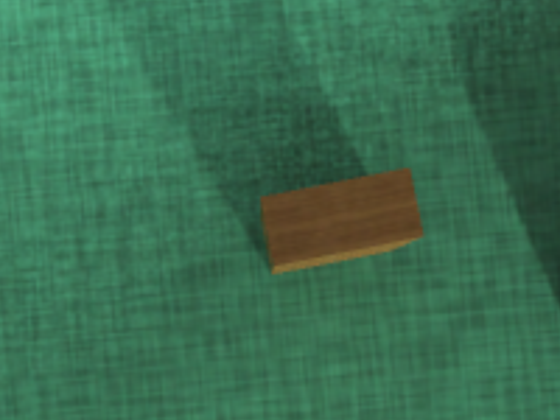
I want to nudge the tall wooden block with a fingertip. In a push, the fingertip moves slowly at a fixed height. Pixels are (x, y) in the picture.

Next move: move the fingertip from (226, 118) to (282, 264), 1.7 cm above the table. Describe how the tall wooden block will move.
It slides, and turns counterclockwise by about 40° (seen from above).
